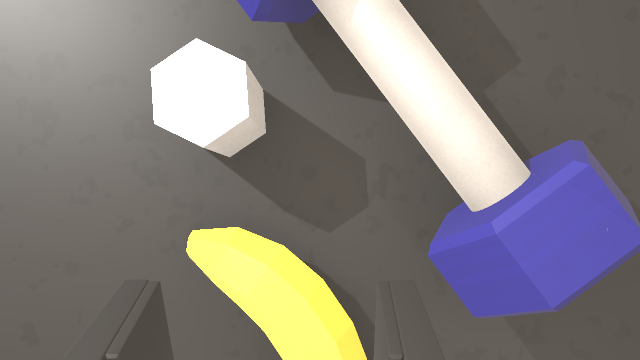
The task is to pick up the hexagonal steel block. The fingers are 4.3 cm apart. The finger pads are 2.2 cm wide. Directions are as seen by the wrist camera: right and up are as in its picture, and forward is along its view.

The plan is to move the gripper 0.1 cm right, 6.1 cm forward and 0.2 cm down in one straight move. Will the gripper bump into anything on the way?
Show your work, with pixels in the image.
Path of the gripper's tip: (271, 324) to (293, 274)
Height above the table: 10.0 cm to 3.9 cm
Nothing is in the way.
Answer: No.

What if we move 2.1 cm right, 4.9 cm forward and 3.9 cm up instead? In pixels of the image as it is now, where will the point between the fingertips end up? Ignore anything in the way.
(354, 152)

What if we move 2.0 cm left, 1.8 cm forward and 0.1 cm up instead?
(198, 298)
